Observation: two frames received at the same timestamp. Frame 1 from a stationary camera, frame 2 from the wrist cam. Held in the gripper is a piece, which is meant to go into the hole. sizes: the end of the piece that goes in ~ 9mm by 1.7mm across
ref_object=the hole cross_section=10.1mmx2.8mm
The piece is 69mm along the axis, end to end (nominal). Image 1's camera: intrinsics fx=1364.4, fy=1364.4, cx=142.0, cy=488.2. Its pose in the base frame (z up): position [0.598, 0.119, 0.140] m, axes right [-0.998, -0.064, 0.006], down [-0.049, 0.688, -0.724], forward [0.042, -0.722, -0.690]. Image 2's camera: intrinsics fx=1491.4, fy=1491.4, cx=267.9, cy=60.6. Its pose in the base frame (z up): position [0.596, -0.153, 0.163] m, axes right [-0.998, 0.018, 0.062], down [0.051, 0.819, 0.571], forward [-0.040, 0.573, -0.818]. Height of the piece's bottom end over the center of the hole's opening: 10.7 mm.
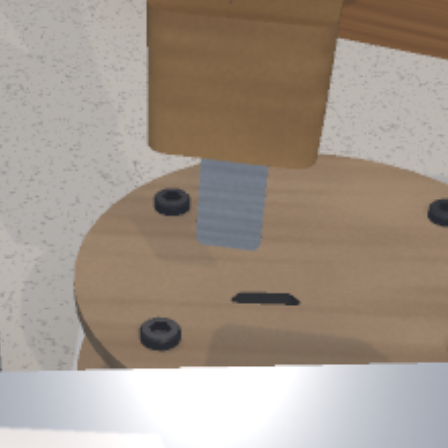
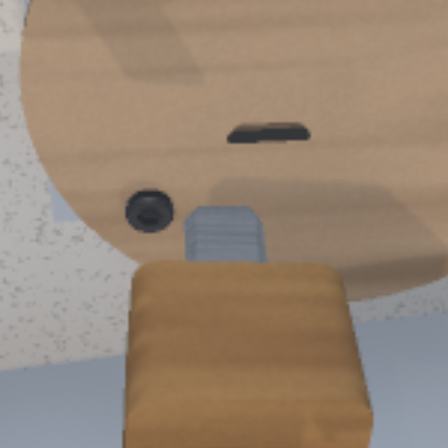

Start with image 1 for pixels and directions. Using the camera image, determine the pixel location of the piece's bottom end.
(228, 244)

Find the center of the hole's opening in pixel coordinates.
(265, 298)

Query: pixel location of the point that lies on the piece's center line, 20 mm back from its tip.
(238, 113)

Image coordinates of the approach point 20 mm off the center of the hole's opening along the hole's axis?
(275, 177)

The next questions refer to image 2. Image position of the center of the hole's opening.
(268, 132)

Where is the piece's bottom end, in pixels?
(223, 211)

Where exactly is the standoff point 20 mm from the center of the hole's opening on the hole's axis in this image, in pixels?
(280, 246)

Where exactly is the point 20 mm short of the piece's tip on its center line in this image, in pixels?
(234, 338)

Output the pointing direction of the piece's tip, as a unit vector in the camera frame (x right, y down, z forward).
[-0.08, -0.57, 0.82]

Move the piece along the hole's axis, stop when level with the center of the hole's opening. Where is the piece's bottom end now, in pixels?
(220, 152)

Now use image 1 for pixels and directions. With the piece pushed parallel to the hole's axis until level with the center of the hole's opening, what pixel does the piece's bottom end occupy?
(224, 307)

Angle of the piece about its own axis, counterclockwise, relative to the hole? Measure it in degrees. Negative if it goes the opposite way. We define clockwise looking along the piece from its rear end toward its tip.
-7

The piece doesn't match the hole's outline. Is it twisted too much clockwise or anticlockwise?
clockwise

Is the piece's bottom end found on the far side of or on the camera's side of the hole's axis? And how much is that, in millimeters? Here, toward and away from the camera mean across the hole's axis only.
2.8 mm to the camera's side

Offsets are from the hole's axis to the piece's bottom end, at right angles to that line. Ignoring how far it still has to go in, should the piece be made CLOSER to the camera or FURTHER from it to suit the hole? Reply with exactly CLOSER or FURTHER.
FURTHER

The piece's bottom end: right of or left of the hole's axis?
Left

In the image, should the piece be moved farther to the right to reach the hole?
Yes
